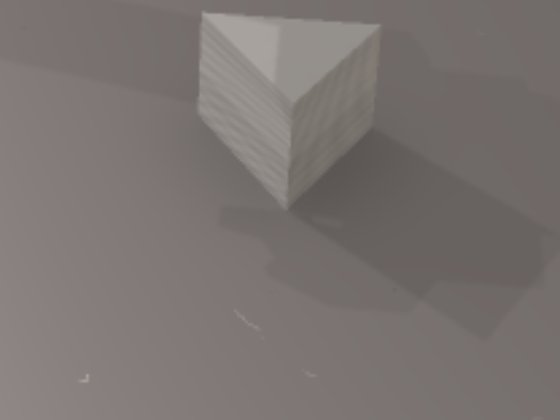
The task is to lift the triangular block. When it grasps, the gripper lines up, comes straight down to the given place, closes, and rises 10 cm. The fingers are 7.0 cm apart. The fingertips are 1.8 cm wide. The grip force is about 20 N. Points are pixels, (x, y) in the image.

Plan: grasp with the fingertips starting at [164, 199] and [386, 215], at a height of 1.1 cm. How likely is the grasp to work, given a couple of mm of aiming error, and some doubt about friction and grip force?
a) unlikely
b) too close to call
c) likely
a
